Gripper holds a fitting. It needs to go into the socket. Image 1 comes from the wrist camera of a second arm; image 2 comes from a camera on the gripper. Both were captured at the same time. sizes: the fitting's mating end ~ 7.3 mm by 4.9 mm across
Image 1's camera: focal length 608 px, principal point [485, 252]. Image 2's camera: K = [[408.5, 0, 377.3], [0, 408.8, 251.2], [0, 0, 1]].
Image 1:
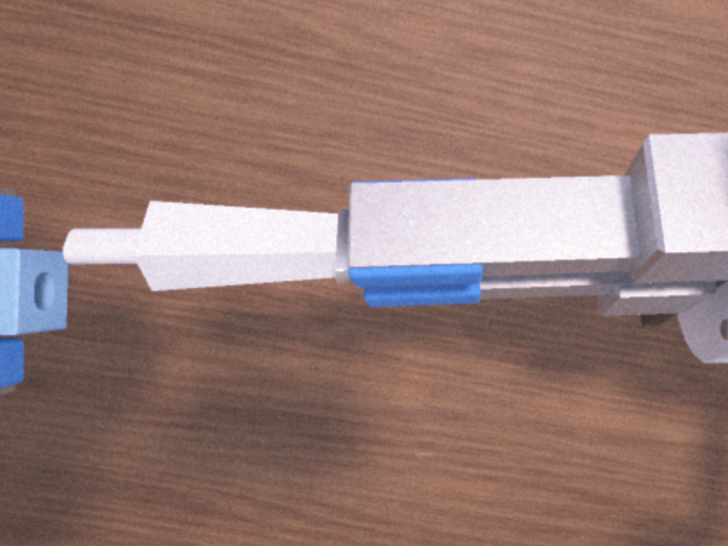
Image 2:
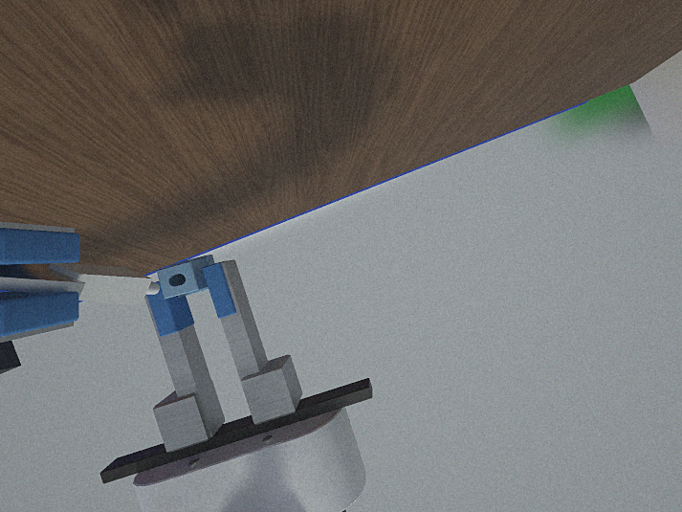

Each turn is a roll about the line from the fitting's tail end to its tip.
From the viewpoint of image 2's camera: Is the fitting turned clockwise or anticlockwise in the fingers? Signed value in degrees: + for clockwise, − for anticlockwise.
+19.9
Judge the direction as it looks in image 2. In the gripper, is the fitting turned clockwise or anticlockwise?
clockwise
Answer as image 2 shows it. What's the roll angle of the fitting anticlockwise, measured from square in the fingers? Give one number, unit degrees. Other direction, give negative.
-19.9
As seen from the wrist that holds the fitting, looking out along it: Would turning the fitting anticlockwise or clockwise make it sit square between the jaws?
anticlockwise
